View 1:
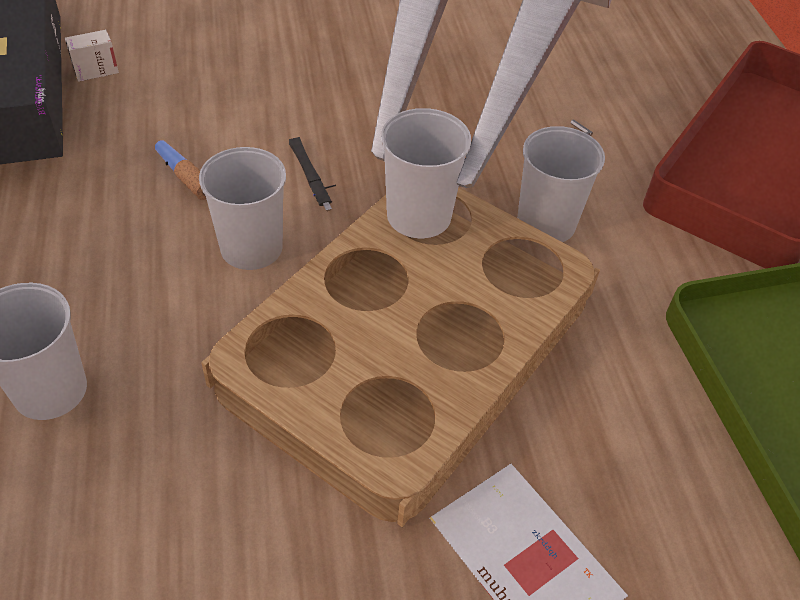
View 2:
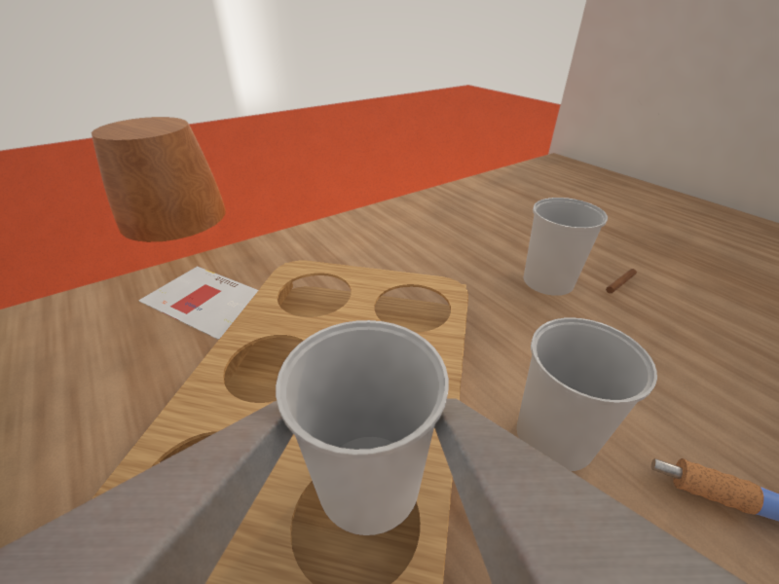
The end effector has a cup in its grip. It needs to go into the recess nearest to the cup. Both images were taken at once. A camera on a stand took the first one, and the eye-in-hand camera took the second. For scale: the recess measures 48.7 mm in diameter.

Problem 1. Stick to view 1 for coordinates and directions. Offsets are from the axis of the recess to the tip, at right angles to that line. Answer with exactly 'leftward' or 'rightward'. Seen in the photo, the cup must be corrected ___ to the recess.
rightward
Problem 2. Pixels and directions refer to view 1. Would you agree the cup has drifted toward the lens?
Yes
